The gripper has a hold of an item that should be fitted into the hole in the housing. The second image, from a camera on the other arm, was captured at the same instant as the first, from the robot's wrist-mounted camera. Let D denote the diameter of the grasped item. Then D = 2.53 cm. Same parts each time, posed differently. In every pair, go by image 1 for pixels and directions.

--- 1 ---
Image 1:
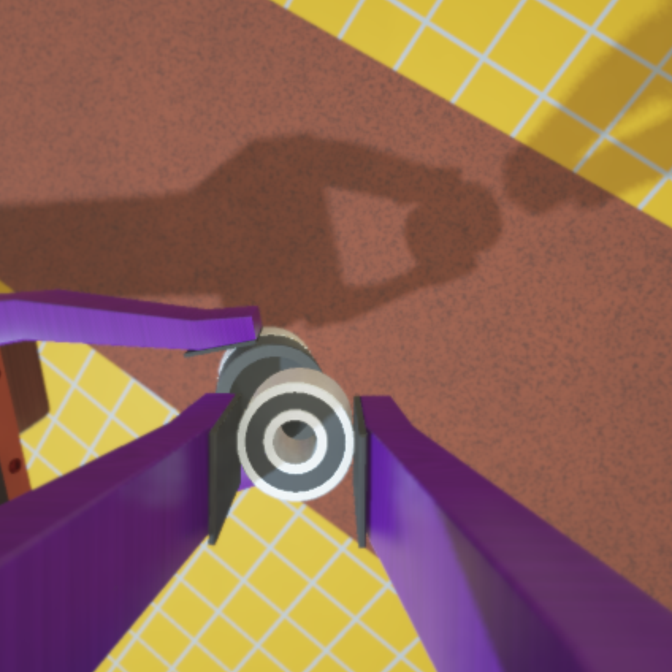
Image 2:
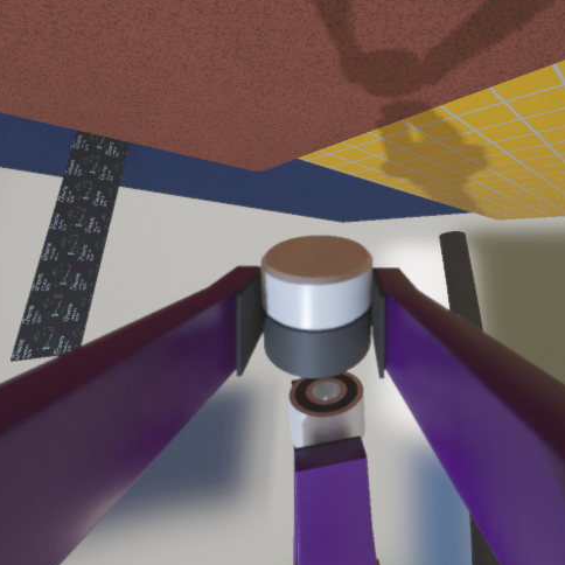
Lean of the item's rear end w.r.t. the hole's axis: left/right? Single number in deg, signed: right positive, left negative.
-11

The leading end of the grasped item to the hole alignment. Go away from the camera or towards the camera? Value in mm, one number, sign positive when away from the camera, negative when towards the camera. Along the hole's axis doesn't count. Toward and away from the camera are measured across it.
1.9
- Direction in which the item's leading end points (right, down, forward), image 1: [0.02, 0.00, 1.00]

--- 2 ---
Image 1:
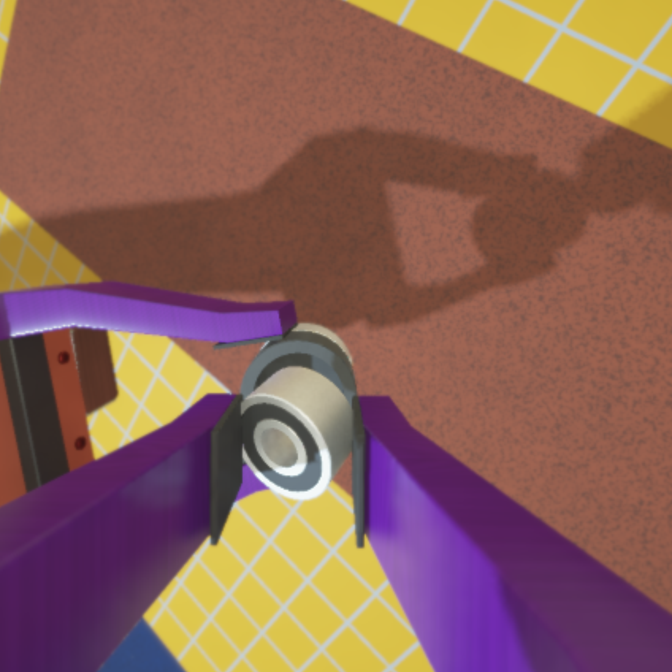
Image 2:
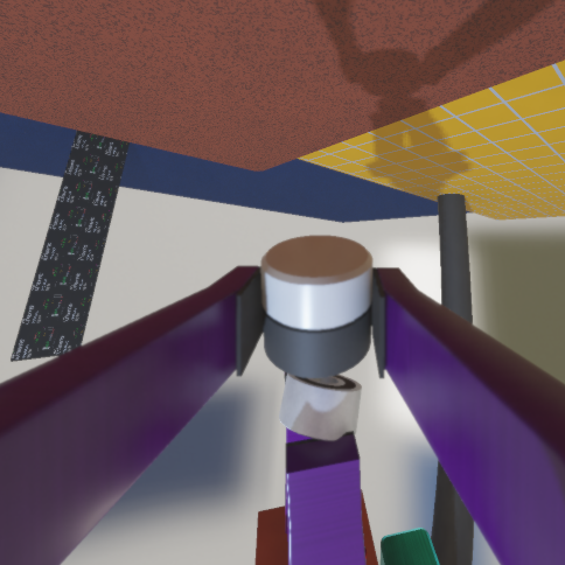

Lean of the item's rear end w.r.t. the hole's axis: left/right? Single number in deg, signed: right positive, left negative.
-24

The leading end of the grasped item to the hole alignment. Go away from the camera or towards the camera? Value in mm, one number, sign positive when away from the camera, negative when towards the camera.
3.2
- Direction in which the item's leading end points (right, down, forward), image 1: [0.48, -0.27, 0.83]

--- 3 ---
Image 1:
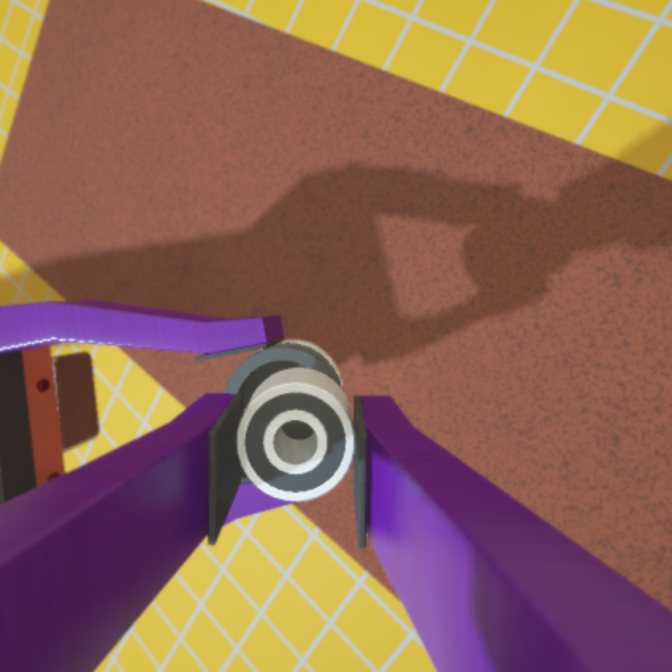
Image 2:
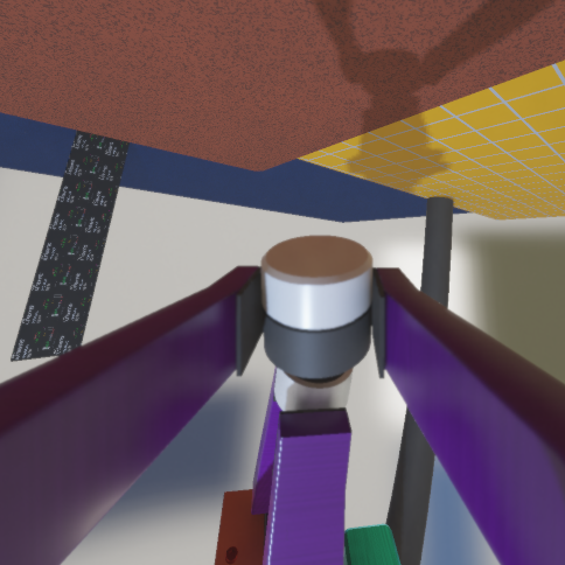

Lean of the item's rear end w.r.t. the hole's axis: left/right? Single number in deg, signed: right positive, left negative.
1

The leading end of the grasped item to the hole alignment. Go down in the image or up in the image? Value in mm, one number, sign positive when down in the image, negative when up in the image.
0.0
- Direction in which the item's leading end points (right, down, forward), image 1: [0.00, -0.01, 1.00]

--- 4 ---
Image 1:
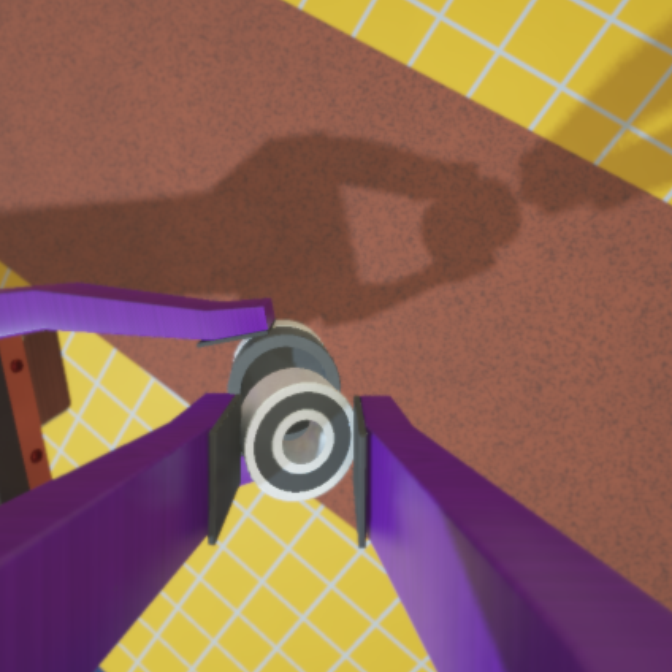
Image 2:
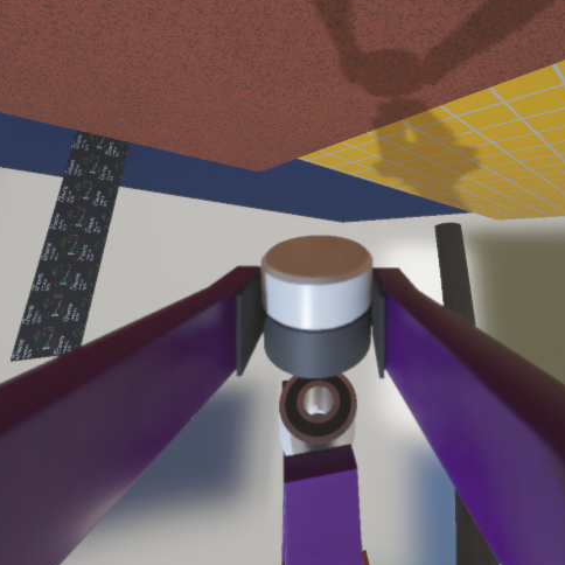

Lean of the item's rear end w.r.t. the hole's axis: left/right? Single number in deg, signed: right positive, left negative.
9

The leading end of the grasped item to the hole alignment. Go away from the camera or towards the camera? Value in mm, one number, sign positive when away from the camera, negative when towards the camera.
-0.1
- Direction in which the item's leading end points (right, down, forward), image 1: [-0.30, -0.02, 0.95]

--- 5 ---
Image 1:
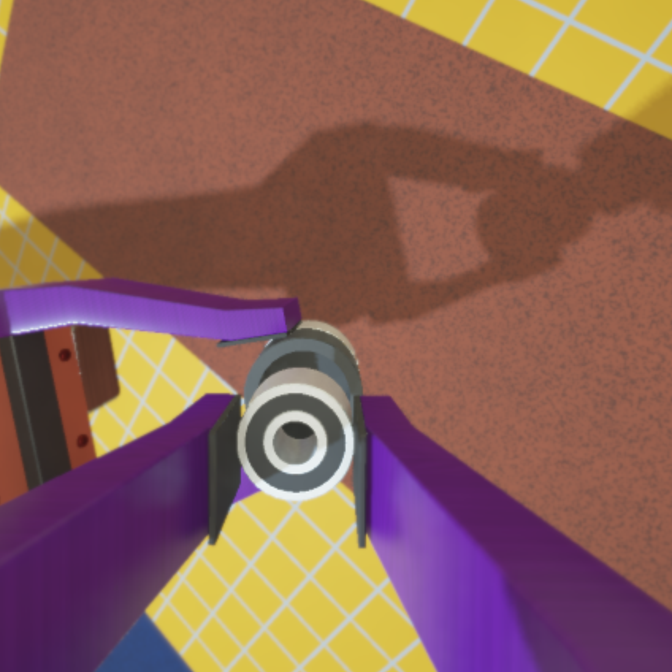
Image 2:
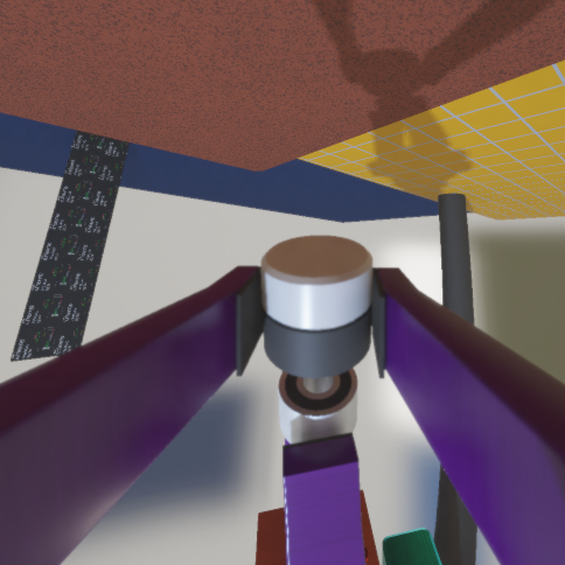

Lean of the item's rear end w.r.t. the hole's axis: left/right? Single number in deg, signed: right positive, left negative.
0

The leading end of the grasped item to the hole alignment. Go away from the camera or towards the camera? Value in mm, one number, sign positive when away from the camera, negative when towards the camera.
0.1
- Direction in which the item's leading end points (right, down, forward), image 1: [0.02, -0.03, 1.00]
